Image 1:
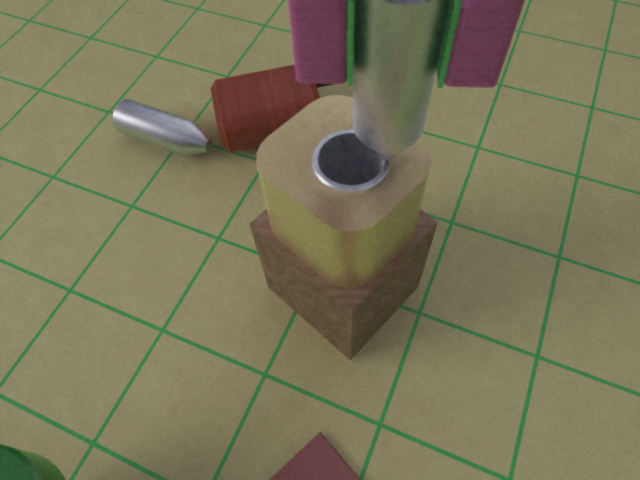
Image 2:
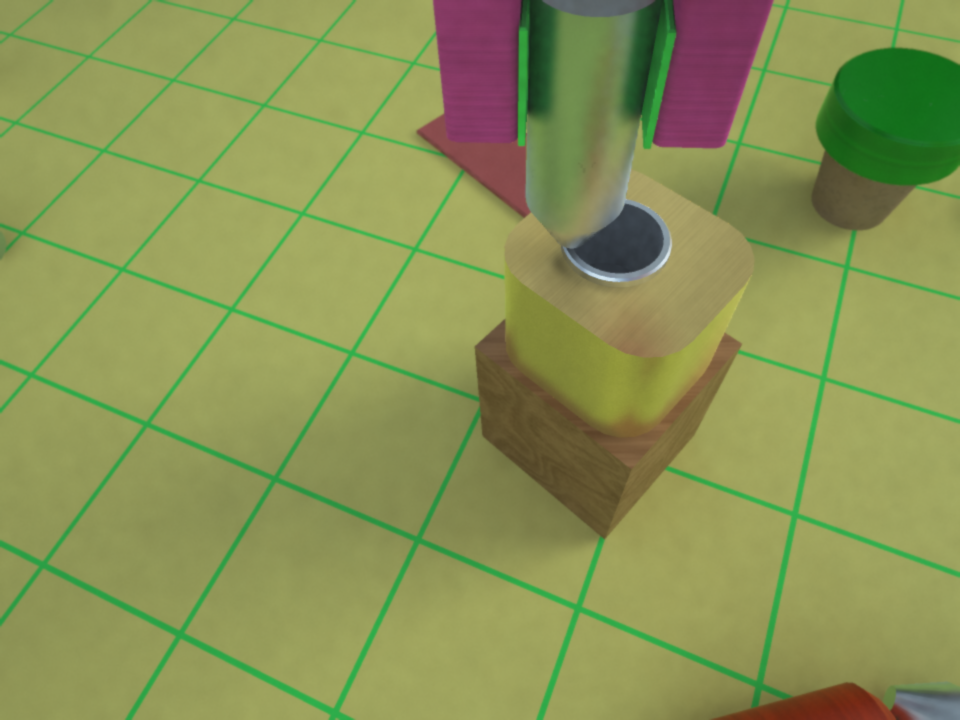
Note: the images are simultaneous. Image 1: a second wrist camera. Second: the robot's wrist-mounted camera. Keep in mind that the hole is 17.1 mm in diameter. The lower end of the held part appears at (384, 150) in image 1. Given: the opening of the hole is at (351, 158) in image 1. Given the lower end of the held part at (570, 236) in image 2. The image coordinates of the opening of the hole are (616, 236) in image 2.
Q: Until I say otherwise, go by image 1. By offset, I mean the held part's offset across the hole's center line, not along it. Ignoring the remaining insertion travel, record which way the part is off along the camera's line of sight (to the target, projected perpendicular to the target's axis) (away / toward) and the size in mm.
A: Away, 1.7 mm

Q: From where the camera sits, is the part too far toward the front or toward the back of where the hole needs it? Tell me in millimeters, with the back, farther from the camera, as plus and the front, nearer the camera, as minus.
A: +1.7 mm

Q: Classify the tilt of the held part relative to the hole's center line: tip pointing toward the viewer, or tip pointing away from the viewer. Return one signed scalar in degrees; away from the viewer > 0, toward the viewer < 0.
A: 1

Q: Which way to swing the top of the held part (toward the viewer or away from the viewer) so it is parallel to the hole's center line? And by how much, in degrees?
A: Away, 1°

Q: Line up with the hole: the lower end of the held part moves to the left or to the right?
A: Left

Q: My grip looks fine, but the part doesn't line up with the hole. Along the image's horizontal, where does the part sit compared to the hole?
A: To the right of it.
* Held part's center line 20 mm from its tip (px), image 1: (391, 91)
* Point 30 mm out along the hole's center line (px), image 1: (353, 62)
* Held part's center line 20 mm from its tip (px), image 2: (579, 148)
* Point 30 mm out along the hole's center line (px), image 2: (642, 99)
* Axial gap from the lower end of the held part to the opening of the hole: 0.15 cm
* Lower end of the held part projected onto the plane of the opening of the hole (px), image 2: (570, 241)
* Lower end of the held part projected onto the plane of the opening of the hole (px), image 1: (384, 154)
